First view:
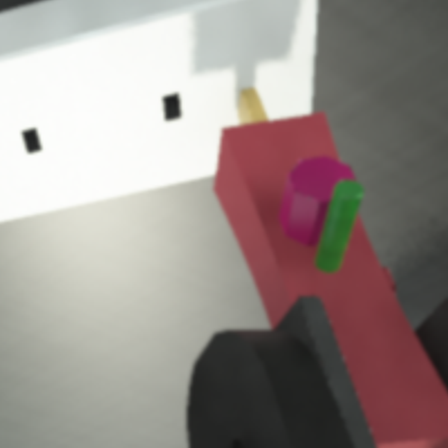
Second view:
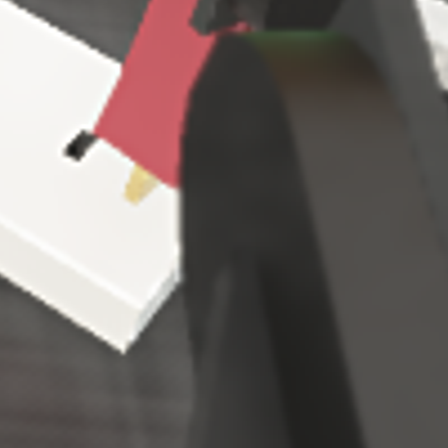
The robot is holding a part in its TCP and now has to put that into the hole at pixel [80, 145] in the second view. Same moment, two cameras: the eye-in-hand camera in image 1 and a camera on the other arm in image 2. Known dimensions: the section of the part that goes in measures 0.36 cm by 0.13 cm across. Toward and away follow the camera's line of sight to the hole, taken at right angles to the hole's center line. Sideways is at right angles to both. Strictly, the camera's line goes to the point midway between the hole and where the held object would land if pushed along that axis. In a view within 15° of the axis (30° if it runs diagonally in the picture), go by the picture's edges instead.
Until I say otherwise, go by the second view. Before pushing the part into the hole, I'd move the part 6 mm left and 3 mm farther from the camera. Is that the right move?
Not yet. Turn the part 7 deg counterclockwise, as seen from its tail end. Then make that move, and push it straight in.
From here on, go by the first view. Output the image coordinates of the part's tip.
(246, 101)
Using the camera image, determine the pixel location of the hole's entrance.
(172, 107)
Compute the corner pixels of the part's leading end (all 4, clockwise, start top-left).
(240, 88), (256, 85), (251, 114), (236, 116)
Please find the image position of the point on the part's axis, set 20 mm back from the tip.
(318, 285)
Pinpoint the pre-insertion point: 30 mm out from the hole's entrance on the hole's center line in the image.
(268, 411)
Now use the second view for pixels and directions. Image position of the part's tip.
(139, 191)
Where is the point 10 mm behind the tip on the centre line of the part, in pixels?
(174, 103)
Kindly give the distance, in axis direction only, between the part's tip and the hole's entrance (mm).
0
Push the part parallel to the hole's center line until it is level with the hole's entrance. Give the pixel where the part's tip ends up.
(139, 193)
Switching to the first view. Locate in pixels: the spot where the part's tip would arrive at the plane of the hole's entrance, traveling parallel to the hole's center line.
(245, 99)
